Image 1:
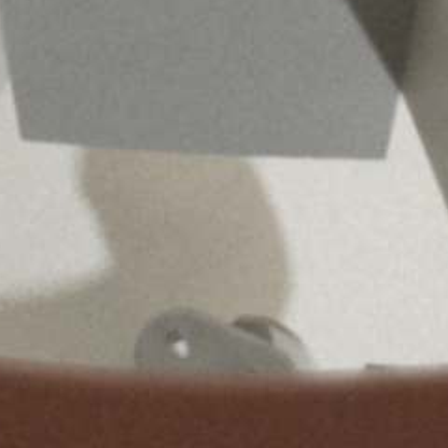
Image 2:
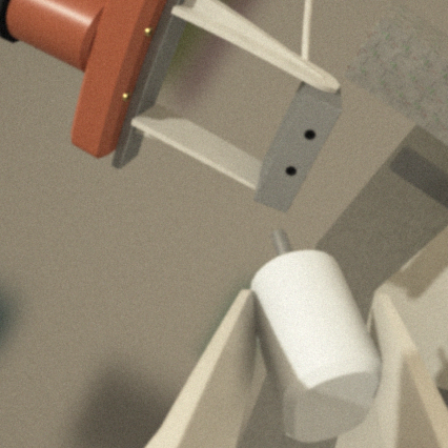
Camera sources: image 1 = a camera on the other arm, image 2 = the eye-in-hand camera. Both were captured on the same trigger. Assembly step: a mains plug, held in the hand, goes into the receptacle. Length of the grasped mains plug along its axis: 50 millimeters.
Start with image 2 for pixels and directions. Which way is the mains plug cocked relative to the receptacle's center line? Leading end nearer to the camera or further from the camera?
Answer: Nearer

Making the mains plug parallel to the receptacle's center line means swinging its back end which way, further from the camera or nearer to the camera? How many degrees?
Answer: 5° nearer

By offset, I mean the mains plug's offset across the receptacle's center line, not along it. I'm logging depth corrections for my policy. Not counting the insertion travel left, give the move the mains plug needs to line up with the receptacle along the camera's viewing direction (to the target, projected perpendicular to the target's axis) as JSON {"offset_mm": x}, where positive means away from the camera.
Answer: {"offset_mm": 0.7}

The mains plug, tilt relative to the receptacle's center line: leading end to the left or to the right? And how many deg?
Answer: 19° left

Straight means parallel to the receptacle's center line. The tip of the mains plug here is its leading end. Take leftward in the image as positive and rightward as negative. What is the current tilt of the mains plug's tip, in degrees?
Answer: 19°

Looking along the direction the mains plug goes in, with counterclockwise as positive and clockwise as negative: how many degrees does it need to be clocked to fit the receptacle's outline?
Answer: -24°

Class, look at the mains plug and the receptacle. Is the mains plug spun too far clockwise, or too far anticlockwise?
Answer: anticlockwise
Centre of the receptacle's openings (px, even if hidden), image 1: (224, 116)
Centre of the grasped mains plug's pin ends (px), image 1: (214, 355)
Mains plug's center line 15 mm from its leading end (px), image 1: (215, 367)
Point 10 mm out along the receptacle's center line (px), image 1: (223, 160)
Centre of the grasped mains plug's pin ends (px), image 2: (278, 257)
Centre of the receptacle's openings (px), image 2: (300, 153)
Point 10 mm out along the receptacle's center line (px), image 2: (299, 164)
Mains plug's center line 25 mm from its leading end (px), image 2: (302, 325)
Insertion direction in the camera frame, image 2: [0.01, -0.67, 0.74]
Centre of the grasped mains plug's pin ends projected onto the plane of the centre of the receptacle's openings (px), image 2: (292, 150)
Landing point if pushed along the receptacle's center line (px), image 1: (221, 130)

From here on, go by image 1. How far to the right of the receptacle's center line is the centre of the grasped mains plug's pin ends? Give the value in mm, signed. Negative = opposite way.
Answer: -0.4
